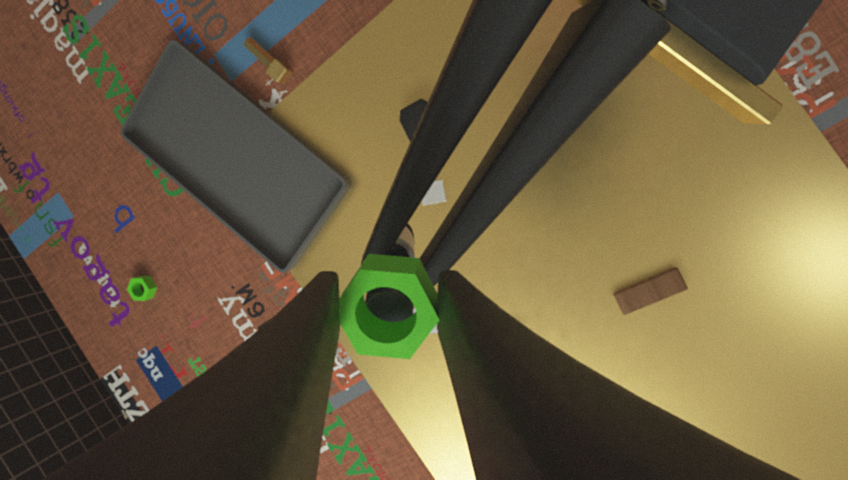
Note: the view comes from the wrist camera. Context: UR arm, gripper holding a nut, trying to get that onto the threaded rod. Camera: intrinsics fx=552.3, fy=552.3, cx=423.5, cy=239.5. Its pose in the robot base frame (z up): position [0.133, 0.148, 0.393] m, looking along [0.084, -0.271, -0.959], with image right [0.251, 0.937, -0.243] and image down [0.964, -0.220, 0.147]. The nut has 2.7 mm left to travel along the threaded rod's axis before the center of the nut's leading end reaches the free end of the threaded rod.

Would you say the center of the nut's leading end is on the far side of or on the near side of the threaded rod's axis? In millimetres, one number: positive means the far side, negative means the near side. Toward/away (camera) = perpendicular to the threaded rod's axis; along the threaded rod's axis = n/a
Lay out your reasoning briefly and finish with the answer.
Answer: Leading end at [392, 296], threaded rod at [388, 315]
Gap along the axis ≈ 2.7 mm
Pushed straight on, it lands at [392, 292]
Its miss has a component of 23.1 px to the near side
Scale that way ≈ 4.11 px/mm
Offset = 23.1 / 4.11 = 5.6 mm
So: -5.6
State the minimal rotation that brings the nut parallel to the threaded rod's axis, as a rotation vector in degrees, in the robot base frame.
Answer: [-7, -1, 2]
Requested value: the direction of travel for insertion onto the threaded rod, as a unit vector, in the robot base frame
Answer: [-0.16, -0.25, -0.96]
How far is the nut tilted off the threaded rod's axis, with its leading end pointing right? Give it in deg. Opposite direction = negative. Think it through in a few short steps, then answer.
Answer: Leading end at [392, 296]
10 mm back along its center line: [385, 315]
If it were straight, that would be at [391, 312]
The difference has a component of 5.3 px left
At about 4.86 px/mm, that's 5.3 / 4.86 = 1.1 mm
Its rear end leans asin(1.1 / 10) = 6° that way, so its leading end points right
So: 6
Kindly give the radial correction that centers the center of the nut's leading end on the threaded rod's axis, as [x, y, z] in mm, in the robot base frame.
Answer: [5.1, -2.4, -0.2]
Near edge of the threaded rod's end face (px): [389, 291]
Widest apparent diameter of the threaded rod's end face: 50 px
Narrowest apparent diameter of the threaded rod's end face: 46 px
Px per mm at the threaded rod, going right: 4.3
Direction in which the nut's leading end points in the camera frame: [0.07, -0.30, 0.95]
